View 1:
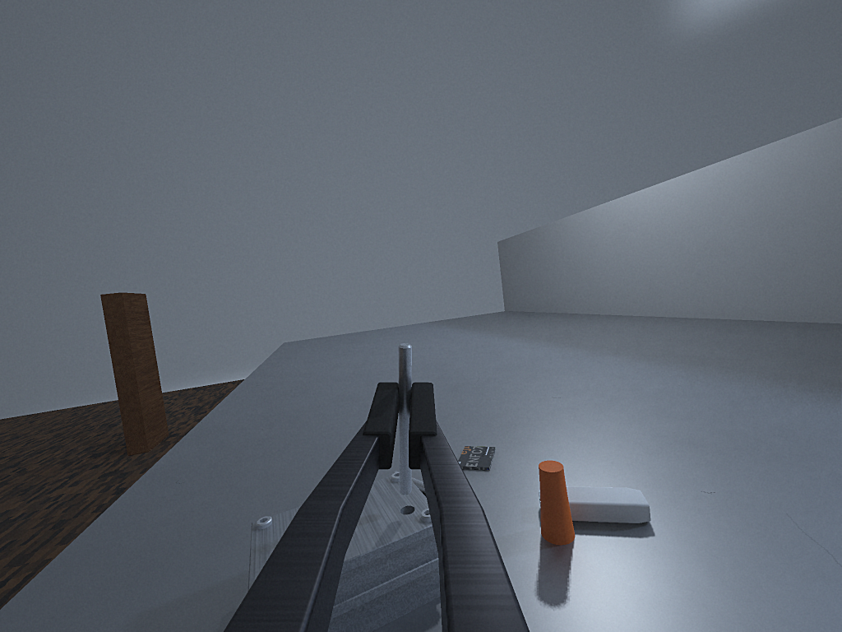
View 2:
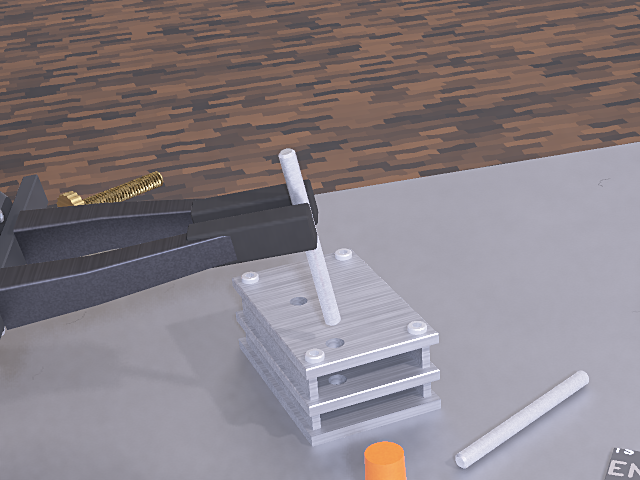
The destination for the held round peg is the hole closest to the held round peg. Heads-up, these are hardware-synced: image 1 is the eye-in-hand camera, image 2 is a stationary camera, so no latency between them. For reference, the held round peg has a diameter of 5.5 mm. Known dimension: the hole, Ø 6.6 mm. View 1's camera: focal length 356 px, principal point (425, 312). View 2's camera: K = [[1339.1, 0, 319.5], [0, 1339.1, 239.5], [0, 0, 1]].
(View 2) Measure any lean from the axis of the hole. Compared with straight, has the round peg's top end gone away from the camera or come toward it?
Toward
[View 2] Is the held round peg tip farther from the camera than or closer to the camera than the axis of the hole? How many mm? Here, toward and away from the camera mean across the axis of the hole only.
0.0 mm
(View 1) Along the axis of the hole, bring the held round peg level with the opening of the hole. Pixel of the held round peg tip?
(407, 510)
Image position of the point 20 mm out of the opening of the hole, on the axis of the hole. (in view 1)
(402, 466)
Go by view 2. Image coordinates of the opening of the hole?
(335, 343)
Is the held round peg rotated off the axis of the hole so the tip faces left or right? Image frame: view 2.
Right
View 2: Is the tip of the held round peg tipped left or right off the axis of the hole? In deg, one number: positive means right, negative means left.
9
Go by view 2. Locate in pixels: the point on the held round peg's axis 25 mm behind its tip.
(317, 263)
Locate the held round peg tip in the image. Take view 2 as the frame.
(333, 322)
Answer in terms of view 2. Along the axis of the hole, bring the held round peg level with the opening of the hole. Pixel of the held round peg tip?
(335, 343)
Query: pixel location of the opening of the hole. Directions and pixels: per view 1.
(407, 510)
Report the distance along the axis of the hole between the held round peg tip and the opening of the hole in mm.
8.3 mm
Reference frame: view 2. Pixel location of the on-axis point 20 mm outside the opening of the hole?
(331, 292)
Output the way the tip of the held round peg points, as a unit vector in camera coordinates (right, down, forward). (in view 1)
[-0.01, 0.98, 0.21]
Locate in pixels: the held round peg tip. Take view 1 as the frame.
(405, 492)
